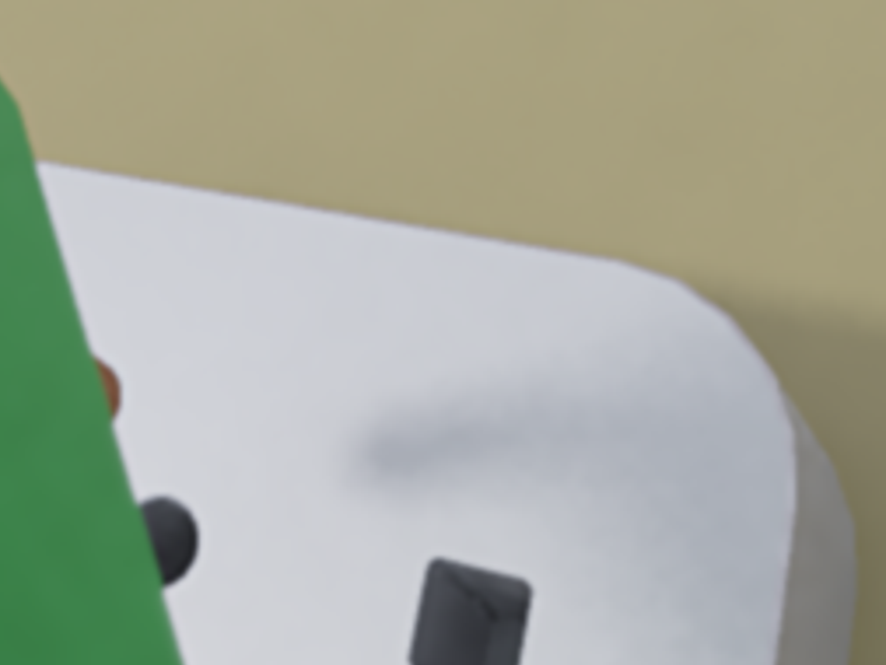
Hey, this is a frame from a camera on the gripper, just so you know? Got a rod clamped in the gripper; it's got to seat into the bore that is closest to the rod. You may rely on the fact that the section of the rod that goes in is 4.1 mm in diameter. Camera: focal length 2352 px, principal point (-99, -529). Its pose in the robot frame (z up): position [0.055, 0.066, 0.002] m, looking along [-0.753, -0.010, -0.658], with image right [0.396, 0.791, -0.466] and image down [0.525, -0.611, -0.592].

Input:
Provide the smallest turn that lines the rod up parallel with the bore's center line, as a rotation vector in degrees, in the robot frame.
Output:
[-1, 0, 0]
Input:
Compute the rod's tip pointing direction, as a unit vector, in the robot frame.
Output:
[0.00, 0.02, -1.00]
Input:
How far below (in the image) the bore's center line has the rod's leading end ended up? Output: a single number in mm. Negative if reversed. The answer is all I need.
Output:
-2.2
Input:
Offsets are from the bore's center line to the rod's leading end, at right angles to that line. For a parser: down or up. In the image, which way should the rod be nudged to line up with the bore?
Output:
down
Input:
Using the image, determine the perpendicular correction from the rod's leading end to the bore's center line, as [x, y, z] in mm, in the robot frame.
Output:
[0.9, -3.2, 0.0]
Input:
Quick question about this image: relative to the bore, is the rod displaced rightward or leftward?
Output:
It's displaced rightward.
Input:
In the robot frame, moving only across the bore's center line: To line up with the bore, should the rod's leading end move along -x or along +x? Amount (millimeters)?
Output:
0.9 mm +x
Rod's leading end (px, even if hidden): (89, 403)
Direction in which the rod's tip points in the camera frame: [0.48, 0.58, 0.66]
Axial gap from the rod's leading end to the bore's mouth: 13.9 mm
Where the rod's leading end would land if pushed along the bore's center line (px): (198, 490)
